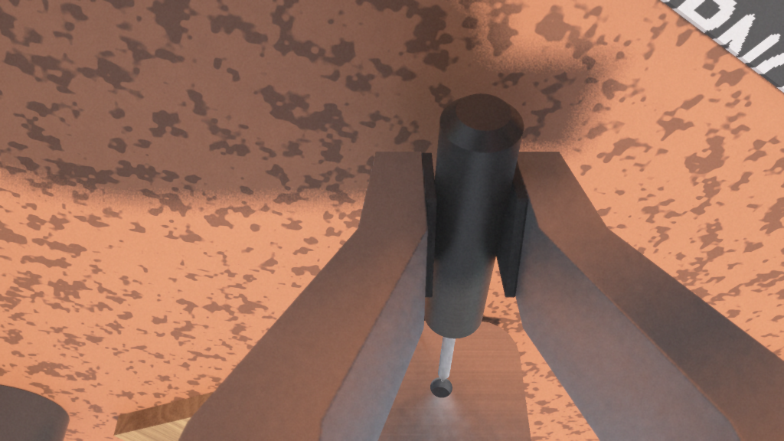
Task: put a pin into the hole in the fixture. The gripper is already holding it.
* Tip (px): (442, 381)
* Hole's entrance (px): (441, 387)
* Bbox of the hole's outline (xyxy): [430, 377, 452, 397]
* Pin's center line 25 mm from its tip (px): (451, 323)
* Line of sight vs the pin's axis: 26 degrees
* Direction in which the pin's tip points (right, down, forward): [-0.01, 0.63, 0.78]
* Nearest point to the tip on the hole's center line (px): (441, 384)
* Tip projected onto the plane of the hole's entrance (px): (442, 384)

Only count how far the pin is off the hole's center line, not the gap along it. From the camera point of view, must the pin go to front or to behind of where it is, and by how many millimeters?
To front, 0.8 mm

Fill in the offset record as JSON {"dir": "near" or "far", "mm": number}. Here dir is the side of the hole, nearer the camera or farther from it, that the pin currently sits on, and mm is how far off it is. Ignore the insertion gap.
{"dir": "far", "mm": 0.8}
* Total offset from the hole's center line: 0.8 mm
